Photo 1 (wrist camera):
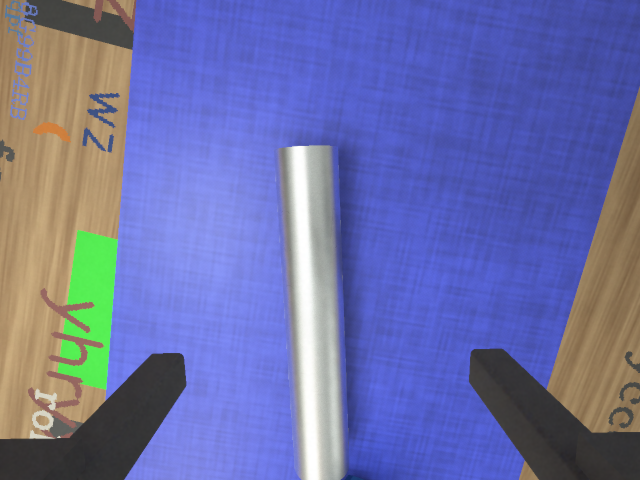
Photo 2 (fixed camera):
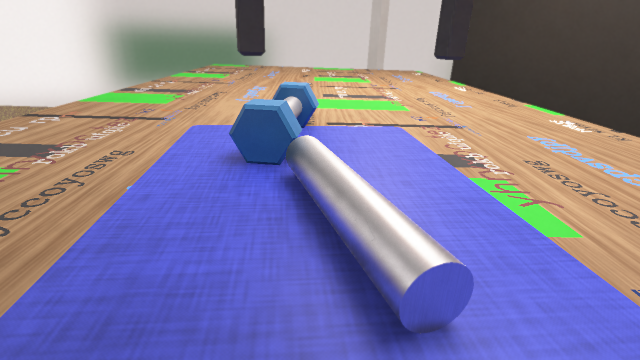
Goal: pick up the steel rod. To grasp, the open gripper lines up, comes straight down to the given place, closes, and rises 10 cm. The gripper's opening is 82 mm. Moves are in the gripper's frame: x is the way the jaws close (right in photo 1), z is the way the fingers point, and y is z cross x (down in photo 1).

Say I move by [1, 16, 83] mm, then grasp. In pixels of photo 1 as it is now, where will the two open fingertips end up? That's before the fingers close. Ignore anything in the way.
[249, 313] and [404, 311]

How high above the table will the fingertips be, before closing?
9 mm

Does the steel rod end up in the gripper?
Yes.

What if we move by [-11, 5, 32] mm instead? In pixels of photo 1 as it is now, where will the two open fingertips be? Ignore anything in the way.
[191, 335] and [404, 332]

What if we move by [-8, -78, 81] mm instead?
[221, 130] and [392, 126]

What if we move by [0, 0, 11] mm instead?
[200, 349] and [453, 346]

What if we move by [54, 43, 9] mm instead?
[368, 468] and [613, 466]
